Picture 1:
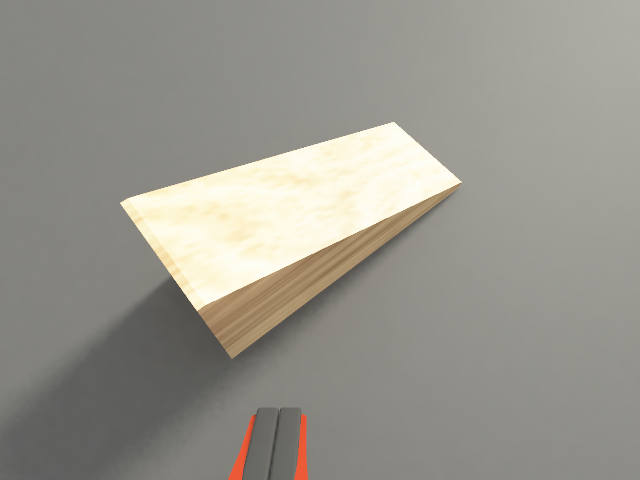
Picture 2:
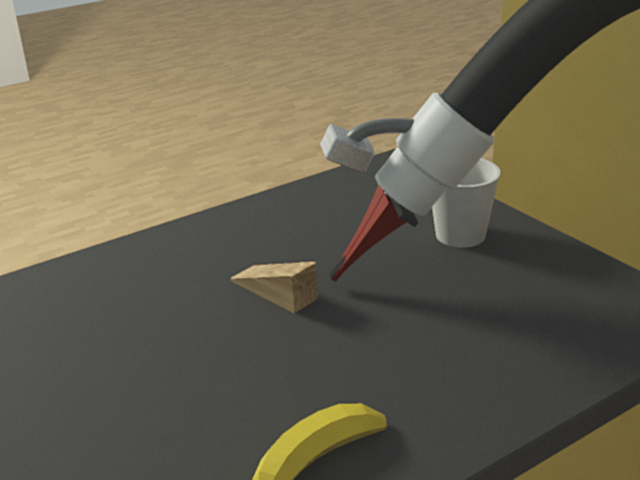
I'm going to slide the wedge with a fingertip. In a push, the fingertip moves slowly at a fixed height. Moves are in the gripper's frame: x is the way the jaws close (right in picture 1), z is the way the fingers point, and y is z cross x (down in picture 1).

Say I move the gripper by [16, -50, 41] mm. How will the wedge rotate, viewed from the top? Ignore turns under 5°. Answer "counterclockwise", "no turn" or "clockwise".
counterclockwise
